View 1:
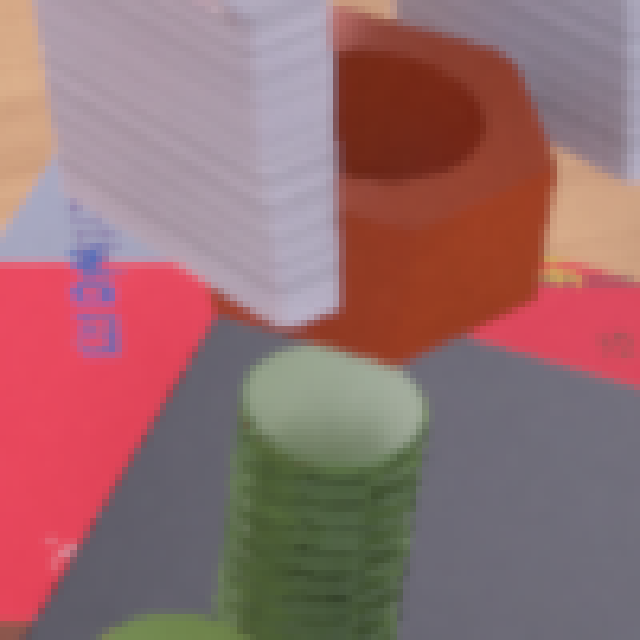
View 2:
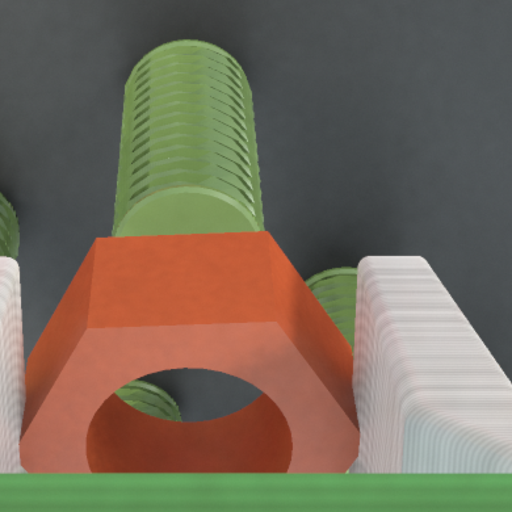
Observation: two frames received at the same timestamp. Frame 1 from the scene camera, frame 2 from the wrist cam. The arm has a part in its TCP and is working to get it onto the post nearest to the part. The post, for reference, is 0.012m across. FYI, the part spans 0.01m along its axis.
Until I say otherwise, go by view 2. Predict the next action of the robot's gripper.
It's lined up and straight, so guide it straight on.
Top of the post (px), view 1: (334, 401)
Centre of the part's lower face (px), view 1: (356, 251)
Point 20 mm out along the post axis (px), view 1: (369, 140)
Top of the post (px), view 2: (188, 253)
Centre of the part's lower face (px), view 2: (188, 349)
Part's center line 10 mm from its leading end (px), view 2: (188, 447)
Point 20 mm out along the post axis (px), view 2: (188, 426)
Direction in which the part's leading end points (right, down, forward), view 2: [0.01, -0.53, 0.85]
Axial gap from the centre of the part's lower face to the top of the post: 1.18 cm
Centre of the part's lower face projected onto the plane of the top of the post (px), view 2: (188, 255)
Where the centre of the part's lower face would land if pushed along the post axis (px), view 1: (335, 403)
